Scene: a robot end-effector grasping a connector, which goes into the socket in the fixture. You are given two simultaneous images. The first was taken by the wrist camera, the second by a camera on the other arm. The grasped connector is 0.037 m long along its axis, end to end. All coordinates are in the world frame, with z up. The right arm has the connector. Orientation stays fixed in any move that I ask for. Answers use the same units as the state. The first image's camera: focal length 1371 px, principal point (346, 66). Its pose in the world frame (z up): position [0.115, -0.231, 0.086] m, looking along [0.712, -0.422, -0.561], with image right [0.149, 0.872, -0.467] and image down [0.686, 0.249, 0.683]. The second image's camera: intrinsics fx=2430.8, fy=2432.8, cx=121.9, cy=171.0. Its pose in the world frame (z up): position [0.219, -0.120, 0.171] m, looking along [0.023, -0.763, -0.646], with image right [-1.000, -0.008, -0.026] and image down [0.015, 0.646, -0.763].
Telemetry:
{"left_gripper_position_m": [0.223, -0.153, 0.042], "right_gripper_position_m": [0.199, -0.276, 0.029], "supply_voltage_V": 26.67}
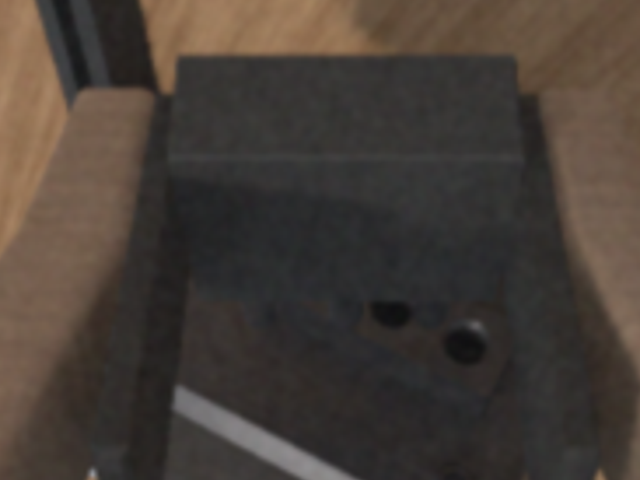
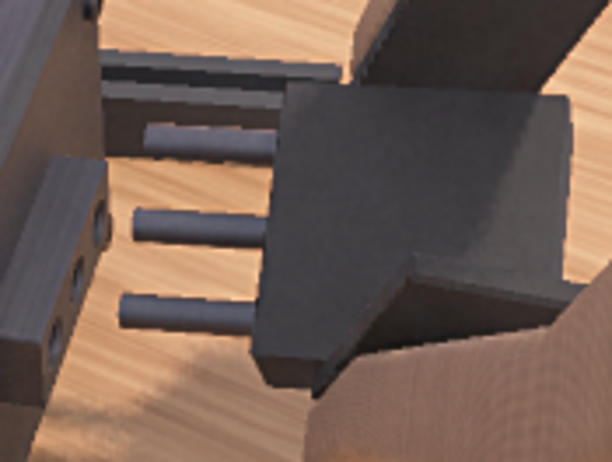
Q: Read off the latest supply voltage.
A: 26.67 V
